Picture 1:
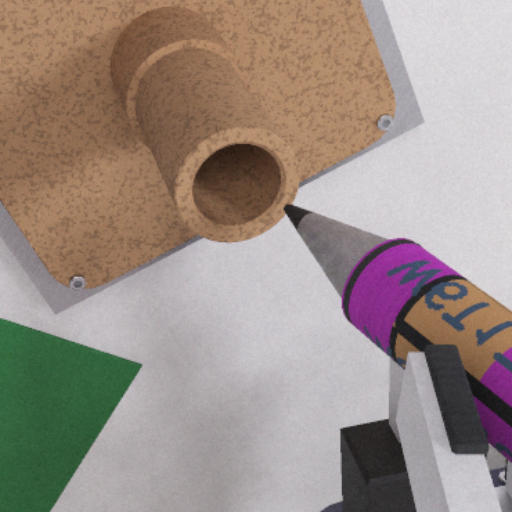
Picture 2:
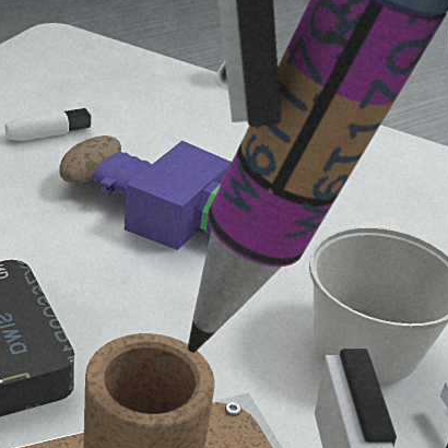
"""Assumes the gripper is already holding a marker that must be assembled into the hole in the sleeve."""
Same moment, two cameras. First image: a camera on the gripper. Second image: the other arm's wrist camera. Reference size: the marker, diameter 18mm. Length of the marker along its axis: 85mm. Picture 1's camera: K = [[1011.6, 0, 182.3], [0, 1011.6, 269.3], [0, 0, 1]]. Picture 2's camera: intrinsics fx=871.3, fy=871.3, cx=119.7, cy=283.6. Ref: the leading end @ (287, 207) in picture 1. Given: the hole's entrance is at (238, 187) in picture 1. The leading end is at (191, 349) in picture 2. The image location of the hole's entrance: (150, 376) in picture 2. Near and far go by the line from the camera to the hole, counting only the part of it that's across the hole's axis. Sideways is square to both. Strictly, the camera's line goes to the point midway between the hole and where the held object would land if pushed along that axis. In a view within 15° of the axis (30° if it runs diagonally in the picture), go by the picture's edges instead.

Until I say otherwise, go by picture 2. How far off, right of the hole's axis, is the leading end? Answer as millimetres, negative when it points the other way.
8

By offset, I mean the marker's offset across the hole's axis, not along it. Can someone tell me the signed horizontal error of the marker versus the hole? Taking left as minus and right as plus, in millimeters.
+8 mm

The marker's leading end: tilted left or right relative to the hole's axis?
left

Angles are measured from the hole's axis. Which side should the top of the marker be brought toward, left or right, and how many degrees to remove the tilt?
Left, 15°

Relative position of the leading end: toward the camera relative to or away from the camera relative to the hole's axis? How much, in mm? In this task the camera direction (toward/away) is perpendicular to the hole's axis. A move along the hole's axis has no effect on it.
0 mm

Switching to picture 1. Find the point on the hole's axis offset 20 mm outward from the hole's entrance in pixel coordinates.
(266, 236)

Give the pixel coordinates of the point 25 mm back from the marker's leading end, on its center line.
(363, 268)

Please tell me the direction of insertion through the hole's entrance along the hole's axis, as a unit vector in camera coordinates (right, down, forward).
[-0.22, -0.53, 0.82]

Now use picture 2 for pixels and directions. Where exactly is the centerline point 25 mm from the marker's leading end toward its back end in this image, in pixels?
(242, 255)

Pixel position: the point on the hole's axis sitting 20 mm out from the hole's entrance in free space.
(157, 302)

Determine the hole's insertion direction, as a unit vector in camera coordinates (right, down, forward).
[-0.04, 0.77, 0.64]

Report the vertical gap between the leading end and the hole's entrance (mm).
9

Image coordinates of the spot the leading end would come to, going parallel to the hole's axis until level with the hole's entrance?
(187, 382)

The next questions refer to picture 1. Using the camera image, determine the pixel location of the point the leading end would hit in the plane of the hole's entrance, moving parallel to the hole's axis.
(273, 186)
